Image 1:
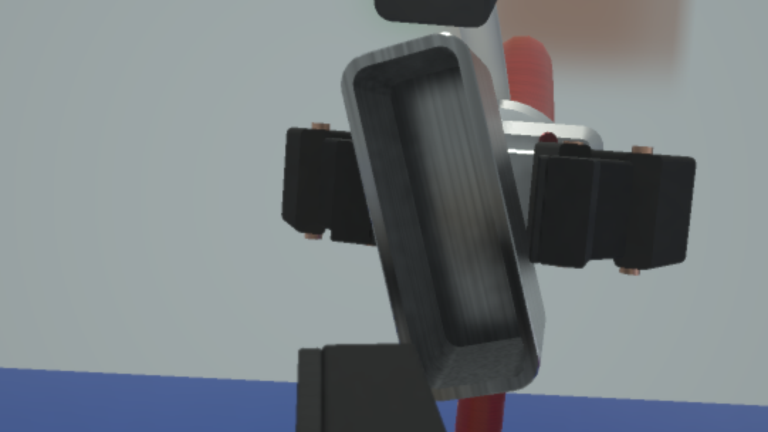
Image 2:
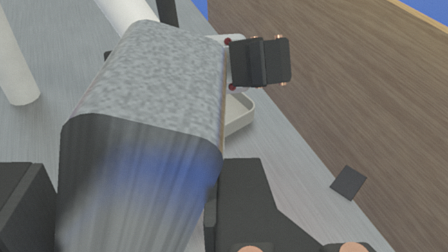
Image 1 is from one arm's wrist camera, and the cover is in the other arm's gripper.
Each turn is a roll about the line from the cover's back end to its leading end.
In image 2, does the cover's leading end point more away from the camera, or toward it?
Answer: away

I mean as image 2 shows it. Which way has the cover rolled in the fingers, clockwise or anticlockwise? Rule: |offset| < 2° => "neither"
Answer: clockwise

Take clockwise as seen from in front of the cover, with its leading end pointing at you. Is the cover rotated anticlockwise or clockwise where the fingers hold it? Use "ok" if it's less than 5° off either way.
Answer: anticlockwise

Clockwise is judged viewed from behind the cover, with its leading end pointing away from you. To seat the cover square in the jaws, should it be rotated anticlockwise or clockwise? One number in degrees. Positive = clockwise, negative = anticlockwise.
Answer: -18

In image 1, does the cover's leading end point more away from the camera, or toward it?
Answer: toward

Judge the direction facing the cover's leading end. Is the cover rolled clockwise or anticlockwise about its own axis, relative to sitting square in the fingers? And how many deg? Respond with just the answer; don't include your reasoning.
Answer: 18° anticlockwise
